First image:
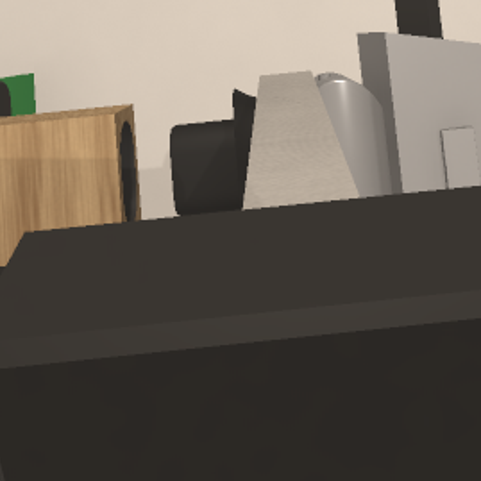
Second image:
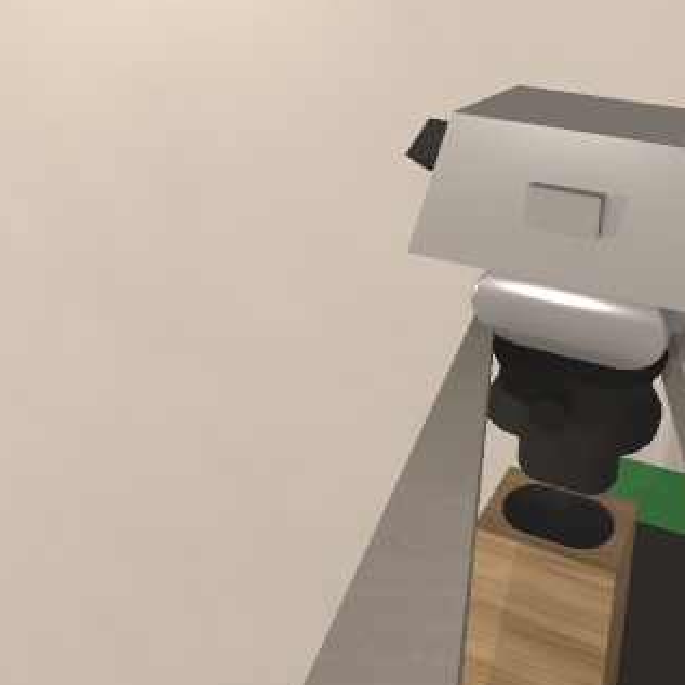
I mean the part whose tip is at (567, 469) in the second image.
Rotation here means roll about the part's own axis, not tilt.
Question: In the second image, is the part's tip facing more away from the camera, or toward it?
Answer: away

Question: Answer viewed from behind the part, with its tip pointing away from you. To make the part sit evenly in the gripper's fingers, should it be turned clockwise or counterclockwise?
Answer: counterclockwise
